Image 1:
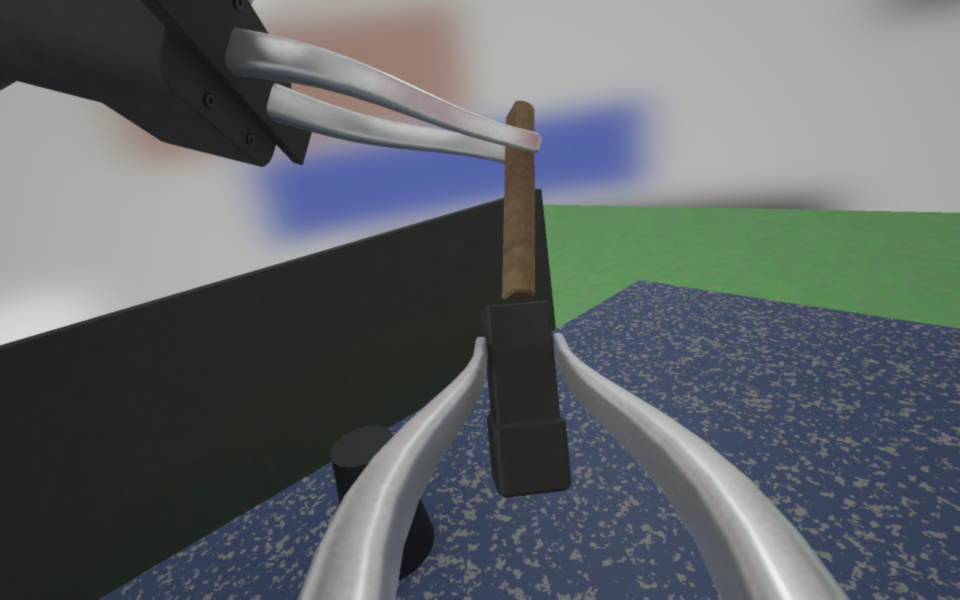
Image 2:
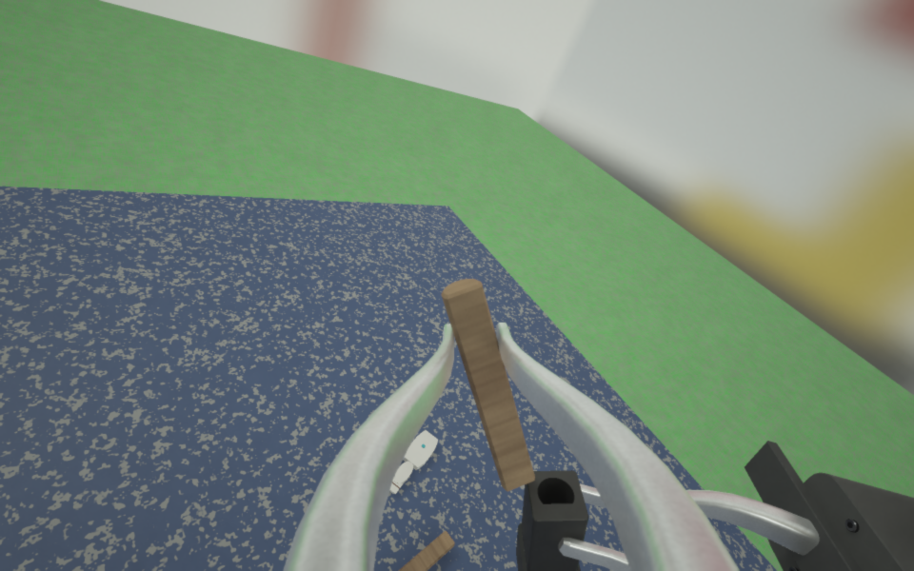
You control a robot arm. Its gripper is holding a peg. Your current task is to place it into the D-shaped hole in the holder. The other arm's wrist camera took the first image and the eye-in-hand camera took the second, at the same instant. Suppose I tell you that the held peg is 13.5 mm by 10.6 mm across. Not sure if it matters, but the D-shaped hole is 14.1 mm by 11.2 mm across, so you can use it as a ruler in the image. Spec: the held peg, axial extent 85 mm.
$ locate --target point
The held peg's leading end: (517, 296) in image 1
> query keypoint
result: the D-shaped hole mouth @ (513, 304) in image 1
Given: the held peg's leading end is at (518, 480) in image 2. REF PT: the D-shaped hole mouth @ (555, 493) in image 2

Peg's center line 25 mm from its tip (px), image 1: (517, 236)
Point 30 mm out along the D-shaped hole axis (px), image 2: (563, 441)
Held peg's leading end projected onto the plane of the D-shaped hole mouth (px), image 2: (517, 485)
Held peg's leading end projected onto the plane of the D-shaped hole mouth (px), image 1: (517, 305)

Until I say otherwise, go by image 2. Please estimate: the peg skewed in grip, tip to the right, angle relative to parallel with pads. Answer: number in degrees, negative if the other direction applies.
14

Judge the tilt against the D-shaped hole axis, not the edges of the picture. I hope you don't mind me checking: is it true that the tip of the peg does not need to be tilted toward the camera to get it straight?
Yes

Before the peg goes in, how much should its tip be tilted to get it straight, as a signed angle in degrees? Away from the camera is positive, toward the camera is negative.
+4°

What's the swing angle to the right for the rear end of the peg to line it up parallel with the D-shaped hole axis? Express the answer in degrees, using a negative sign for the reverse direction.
16

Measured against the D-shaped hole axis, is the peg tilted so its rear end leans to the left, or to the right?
Left

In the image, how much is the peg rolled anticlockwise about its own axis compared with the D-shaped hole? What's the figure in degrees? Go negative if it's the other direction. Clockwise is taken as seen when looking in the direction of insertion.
14

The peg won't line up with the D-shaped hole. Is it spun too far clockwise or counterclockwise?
It's spun 14° too far counterclockwise.

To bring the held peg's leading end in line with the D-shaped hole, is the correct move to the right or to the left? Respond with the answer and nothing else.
Right

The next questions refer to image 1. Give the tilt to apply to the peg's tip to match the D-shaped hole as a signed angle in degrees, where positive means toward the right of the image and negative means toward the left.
+6°

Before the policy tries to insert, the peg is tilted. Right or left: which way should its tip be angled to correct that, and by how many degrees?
Right, 6 degrees

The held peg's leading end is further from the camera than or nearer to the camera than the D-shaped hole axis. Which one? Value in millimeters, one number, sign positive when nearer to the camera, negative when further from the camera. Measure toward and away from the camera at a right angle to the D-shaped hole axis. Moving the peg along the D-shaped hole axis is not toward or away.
-14.6
